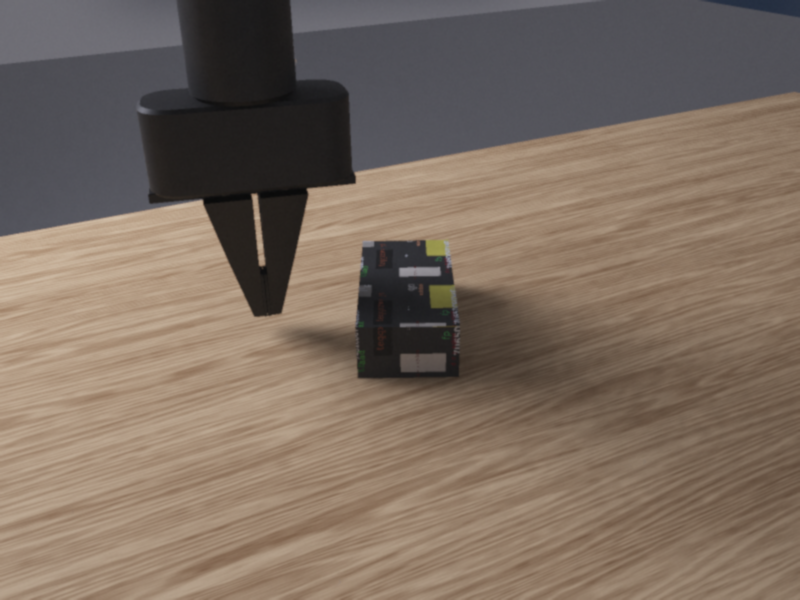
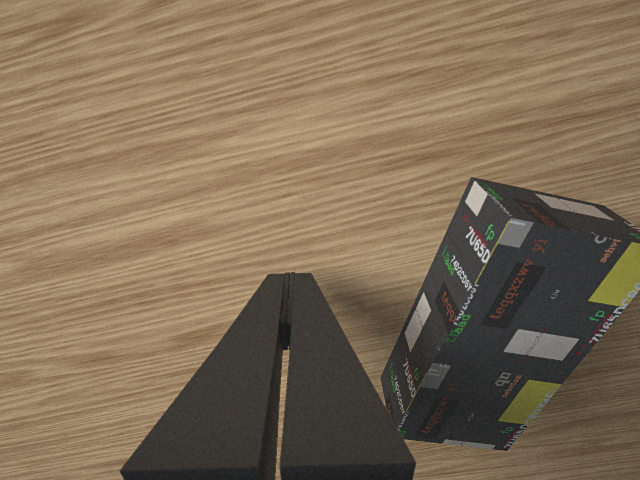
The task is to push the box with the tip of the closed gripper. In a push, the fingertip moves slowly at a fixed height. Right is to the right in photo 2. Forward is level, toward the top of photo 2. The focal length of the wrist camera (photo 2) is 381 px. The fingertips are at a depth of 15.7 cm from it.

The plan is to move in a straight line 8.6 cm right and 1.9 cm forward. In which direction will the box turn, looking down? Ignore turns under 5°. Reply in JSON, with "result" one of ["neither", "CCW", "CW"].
{"result": "CW"}

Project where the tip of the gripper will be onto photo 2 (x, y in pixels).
(509, 244)

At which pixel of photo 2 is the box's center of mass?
(491, 329)

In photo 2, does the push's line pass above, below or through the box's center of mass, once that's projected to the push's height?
Above it
